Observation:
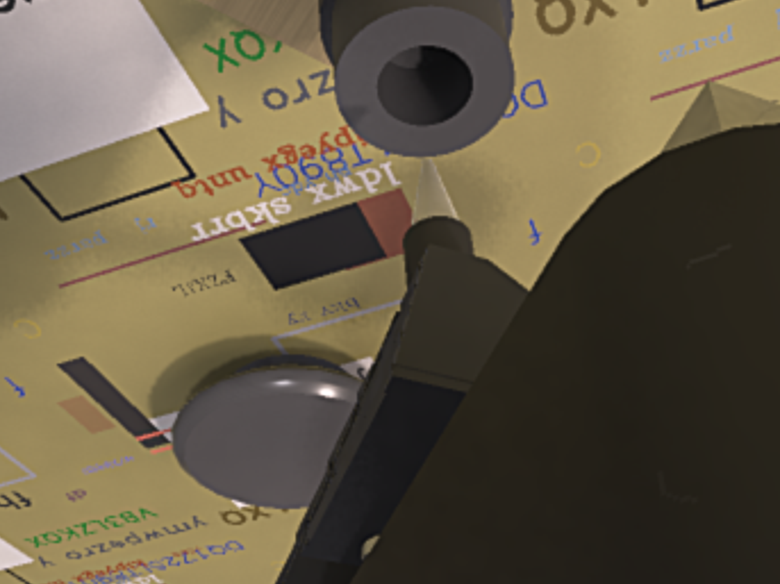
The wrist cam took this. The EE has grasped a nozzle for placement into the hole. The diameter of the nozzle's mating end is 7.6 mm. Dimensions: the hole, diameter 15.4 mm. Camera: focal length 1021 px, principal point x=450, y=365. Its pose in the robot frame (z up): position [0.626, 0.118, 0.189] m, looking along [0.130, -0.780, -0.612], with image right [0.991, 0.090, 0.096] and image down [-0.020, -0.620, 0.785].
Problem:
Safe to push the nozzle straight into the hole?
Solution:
Yes. It's lined up and straight, so push it straight in.
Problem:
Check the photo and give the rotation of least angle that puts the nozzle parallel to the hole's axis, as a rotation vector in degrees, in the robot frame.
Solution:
[0, 0, 0]
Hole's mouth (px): x=425, y=87
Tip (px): x=427, y=161
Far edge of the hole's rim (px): x=430, y=125
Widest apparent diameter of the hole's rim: 97 px
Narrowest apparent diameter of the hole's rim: 80 px
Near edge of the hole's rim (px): x=420, y=45
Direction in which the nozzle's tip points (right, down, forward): [-0.10, -0.78, 0.61]
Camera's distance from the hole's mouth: 16.9 cm
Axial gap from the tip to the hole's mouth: 18.5 mm
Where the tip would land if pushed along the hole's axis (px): x=417, y=84
